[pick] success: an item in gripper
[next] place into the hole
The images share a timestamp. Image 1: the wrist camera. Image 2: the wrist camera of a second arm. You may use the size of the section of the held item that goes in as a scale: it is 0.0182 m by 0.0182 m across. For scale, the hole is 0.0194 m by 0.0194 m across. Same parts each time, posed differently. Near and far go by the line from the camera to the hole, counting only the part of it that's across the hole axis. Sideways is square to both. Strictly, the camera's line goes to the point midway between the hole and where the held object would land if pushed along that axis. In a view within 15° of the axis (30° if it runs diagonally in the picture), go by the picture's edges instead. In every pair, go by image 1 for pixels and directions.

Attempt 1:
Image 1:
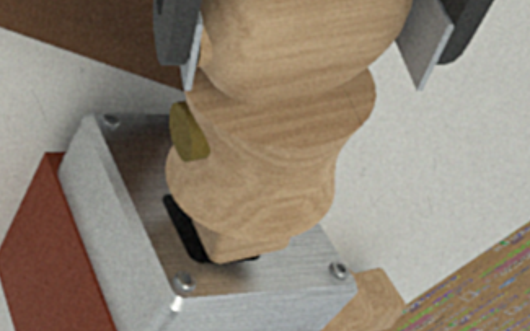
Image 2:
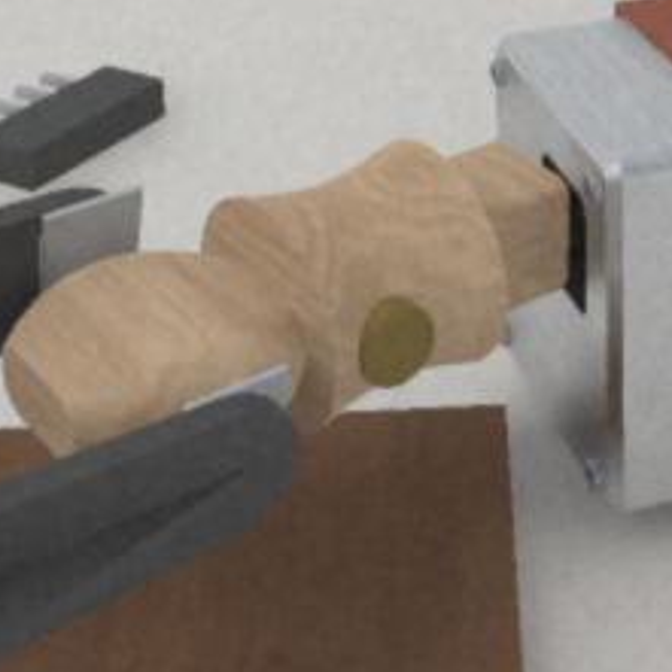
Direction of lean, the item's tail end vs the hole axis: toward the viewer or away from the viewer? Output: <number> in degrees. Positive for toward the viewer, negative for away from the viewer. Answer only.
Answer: +15
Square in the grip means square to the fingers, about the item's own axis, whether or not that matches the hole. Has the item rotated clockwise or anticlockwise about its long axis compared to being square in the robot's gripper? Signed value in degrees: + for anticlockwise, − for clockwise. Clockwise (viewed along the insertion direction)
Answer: +14
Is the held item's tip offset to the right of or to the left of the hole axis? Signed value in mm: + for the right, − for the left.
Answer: +3.9
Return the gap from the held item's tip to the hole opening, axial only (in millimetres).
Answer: 4.0 mm

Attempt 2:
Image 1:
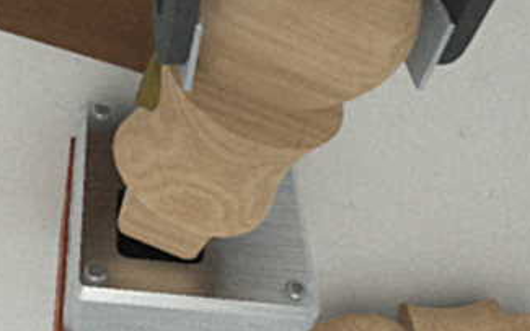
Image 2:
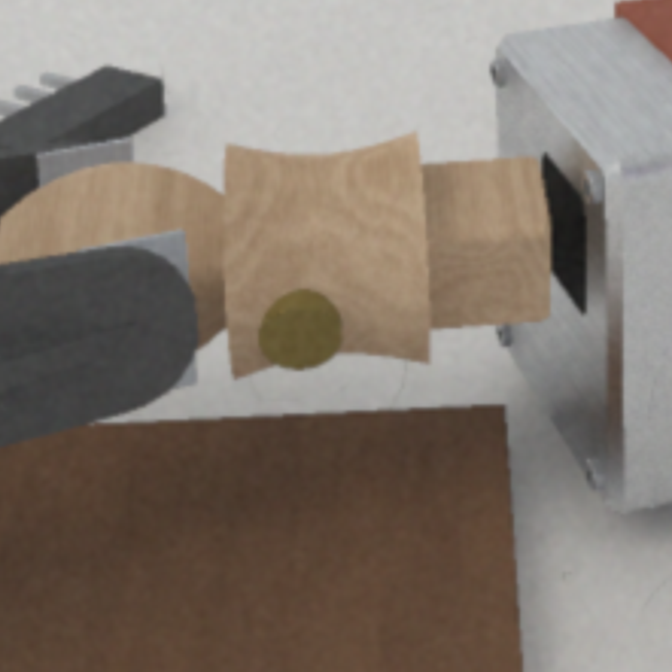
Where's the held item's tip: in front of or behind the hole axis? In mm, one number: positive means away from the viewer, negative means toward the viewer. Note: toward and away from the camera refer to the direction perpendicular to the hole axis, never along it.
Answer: +0.1
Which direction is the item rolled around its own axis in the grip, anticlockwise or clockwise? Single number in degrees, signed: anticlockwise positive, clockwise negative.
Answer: -16
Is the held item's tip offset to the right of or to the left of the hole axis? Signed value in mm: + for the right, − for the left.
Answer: -0.2
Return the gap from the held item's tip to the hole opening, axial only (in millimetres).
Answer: 3.2 mm

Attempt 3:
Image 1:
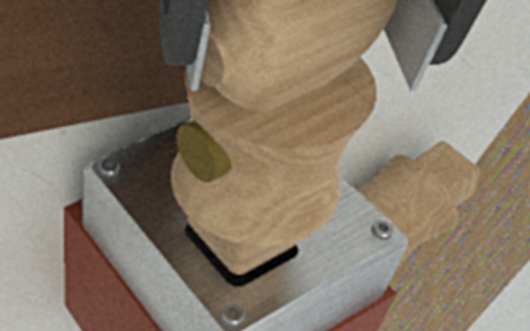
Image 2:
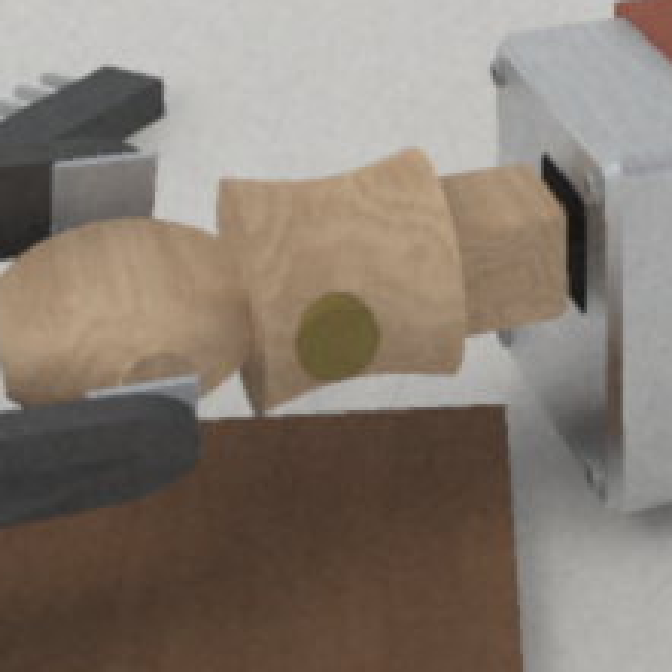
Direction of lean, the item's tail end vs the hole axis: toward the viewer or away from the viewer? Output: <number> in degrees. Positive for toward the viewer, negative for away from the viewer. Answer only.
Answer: 0
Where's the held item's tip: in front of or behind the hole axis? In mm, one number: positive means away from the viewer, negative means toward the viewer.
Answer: +0.3
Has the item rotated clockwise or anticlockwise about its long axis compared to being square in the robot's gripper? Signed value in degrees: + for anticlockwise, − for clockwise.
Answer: +30
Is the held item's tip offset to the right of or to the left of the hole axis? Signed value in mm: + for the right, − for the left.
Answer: -0.3
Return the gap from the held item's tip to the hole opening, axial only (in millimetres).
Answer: 2.8 mm
